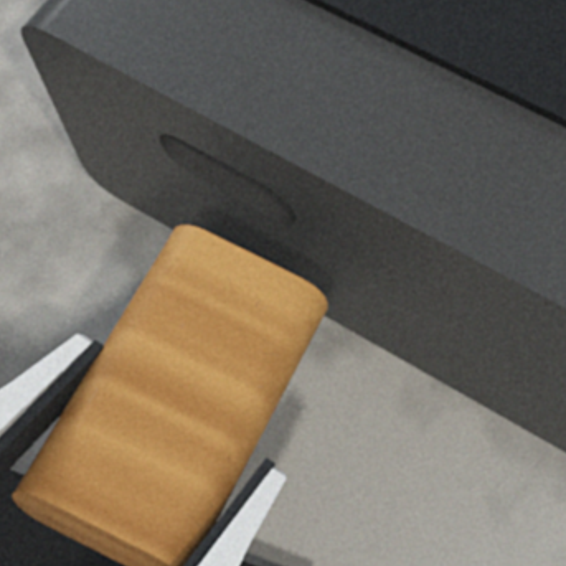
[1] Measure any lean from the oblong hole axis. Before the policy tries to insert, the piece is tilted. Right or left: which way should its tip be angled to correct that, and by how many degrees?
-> Right, 6 degrees

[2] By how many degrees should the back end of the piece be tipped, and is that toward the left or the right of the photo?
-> 6°, toward the left.

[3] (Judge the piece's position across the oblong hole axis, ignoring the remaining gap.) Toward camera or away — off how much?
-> 7.3 mm toward the camera.

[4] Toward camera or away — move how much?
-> 7.3 mm away from the camera.

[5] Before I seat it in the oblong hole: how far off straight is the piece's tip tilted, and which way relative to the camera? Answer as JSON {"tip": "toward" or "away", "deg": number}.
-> {"tip": "away", "deg": 10}

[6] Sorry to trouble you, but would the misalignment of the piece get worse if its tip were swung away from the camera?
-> Yes

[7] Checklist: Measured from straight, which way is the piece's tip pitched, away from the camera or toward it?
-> The tip is pitched 10° away from the camera.

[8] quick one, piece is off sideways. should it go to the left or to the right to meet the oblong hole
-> to the left

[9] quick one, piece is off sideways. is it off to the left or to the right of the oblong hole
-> to the right

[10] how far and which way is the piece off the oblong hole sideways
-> 10.3 mm right

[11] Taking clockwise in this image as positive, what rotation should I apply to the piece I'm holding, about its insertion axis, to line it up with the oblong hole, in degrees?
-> -14°

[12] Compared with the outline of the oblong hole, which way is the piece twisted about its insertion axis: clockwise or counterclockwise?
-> It's twisted clockwise.
